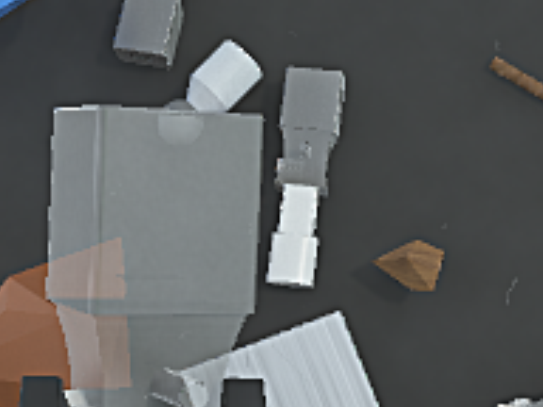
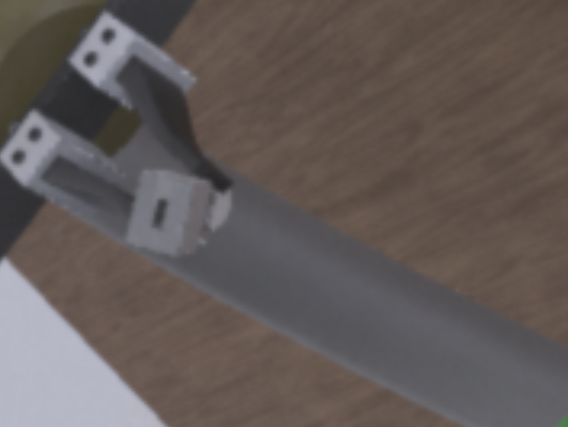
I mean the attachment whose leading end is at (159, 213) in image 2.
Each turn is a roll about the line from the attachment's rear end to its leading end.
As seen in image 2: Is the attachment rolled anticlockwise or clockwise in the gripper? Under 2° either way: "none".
Anticlockwise

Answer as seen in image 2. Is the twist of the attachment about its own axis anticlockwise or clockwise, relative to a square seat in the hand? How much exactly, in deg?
23.7° anticlockwise

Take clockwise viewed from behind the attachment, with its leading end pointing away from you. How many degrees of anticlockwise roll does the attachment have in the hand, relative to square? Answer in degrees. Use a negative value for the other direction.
-23.7

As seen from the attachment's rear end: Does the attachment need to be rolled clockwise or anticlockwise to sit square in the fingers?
Anticlockwise
